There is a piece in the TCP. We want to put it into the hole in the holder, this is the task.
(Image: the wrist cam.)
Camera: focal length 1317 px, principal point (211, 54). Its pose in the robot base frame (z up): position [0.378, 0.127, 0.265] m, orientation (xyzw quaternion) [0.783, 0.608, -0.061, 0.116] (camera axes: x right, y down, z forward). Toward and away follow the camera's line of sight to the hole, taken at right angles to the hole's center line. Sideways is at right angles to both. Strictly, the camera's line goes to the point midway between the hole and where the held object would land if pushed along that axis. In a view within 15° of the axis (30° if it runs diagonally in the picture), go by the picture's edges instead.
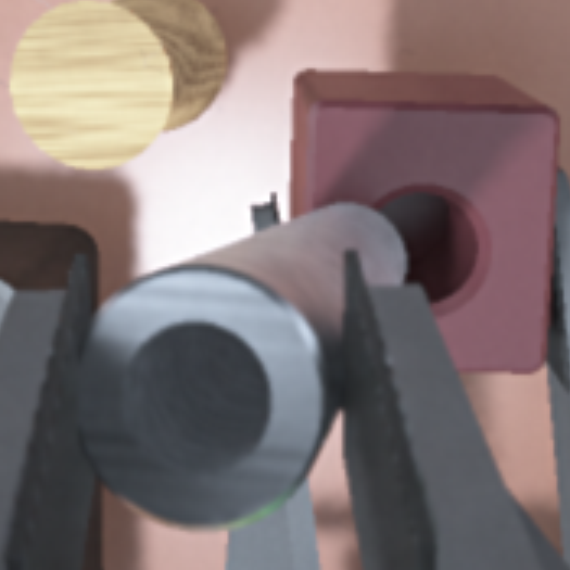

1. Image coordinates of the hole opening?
(422, 252)
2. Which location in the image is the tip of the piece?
(346, 261)
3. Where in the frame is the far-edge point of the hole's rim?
(447, 302)
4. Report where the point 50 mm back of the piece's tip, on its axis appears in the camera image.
(306, 298)
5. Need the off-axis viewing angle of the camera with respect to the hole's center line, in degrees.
17°
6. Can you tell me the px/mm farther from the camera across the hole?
6.6
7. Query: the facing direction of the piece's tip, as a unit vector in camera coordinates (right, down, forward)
[0.19, 0.08, 0.98]
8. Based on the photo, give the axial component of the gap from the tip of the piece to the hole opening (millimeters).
4.2 mm
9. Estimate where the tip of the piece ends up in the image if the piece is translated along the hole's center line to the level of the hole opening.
(343, 254)
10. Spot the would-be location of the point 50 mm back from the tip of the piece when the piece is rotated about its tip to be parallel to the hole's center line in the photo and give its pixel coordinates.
(395, 387)
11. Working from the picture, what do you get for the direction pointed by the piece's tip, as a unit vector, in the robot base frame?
[0.16, -0.09, -0.98]
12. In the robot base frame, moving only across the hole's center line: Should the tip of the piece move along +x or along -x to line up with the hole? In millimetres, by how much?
+x, 2.6 mm
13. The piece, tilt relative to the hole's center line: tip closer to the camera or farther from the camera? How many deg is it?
farther, 14°
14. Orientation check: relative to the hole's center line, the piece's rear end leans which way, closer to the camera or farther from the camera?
closer
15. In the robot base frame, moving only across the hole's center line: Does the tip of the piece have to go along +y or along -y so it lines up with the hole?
+y
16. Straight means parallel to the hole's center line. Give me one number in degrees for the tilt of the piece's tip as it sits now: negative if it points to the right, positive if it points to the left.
-5°
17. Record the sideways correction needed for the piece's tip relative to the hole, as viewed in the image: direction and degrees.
Left, 5°
